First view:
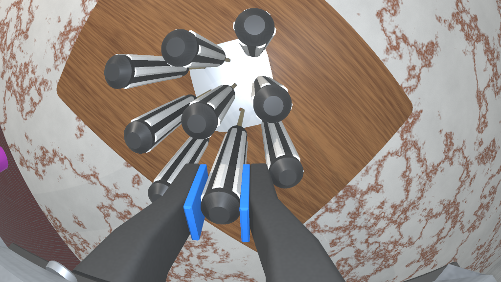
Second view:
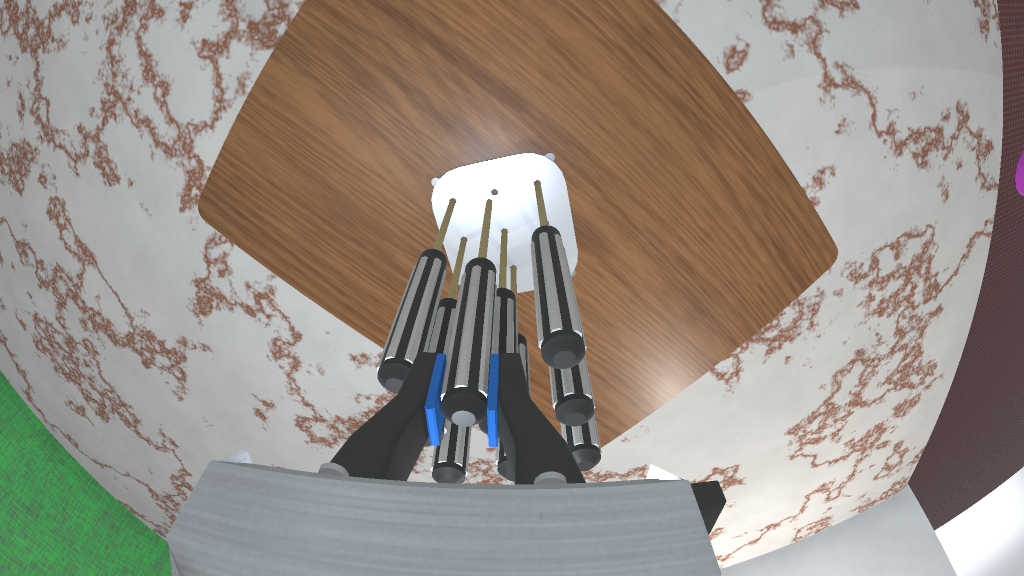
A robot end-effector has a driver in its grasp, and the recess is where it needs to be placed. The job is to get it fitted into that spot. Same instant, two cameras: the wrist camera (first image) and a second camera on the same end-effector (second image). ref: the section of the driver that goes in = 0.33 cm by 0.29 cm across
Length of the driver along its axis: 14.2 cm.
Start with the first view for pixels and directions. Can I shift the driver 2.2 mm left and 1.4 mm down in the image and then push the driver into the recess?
No. Twist the driver 12° counterclockwise, as seen from its rear end. Then make that move, and push it straight in.
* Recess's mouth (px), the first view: (240, 109)
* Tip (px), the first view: (242, 110)
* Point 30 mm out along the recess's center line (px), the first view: (238, 116)
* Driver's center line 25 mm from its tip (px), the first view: (241, 116)
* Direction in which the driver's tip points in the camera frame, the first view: [0.01, -0.32, 0.95]
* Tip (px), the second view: (489, 201)
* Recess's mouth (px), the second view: (494, 192)
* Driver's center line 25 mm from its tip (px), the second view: (486, 220)
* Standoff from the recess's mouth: 10.3 mm
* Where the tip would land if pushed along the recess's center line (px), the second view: (490, 194)
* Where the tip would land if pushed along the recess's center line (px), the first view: (243, 108)

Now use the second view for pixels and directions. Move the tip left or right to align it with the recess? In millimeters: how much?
Right, 2.1 mm

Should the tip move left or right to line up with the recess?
Right
